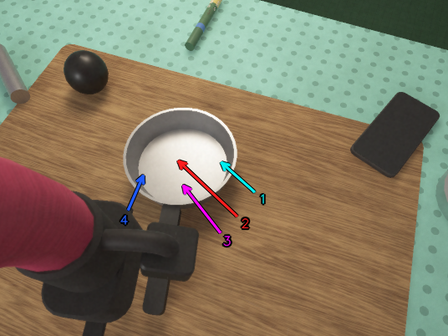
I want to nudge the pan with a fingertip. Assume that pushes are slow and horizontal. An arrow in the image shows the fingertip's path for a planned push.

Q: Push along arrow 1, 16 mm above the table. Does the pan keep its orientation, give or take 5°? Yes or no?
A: No
